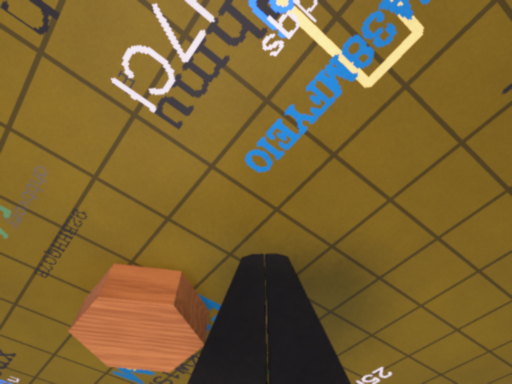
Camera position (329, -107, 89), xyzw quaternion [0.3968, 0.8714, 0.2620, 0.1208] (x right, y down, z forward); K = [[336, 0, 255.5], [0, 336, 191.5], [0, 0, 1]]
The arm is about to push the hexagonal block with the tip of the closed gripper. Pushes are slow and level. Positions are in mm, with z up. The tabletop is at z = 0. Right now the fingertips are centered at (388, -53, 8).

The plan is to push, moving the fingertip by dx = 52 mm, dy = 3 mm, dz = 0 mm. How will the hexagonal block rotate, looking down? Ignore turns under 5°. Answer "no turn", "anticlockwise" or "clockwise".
clockwise

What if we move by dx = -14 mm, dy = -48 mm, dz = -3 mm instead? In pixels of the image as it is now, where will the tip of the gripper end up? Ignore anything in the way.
(167, 136)
